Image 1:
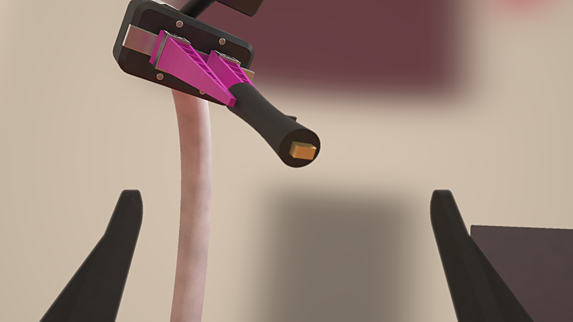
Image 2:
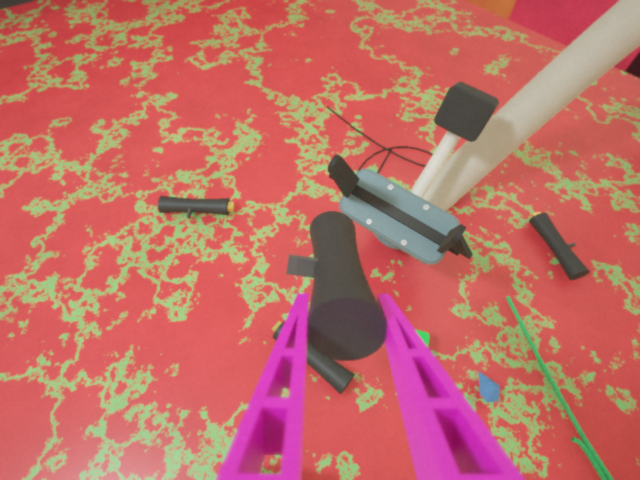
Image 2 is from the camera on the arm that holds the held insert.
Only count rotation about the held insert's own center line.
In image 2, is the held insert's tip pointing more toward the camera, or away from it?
away
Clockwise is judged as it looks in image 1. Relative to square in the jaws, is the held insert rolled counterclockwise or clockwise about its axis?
counterclockwise
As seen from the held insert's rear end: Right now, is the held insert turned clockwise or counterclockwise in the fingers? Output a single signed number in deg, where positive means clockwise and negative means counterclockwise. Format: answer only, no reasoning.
9
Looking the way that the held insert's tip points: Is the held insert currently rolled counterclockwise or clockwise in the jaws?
clockwise
